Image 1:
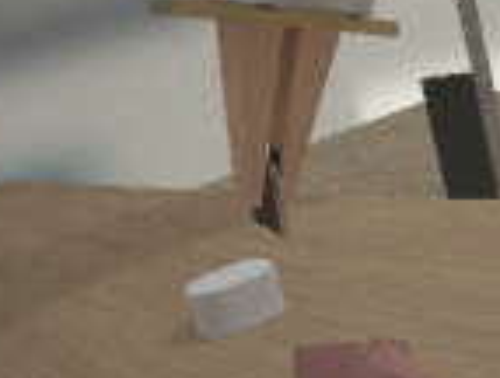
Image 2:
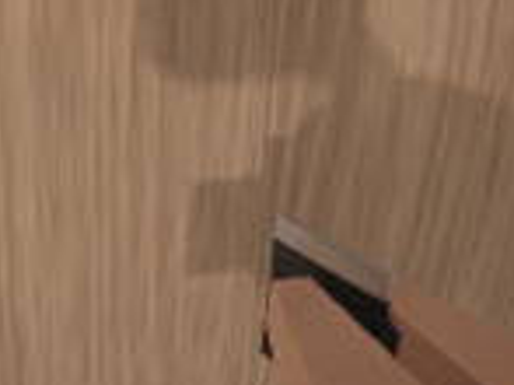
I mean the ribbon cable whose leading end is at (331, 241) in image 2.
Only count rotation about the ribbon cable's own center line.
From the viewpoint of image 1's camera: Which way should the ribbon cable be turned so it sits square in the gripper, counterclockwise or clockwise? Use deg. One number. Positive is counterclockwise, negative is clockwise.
-17

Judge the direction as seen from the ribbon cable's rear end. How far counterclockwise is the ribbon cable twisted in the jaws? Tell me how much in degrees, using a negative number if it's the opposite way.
-17
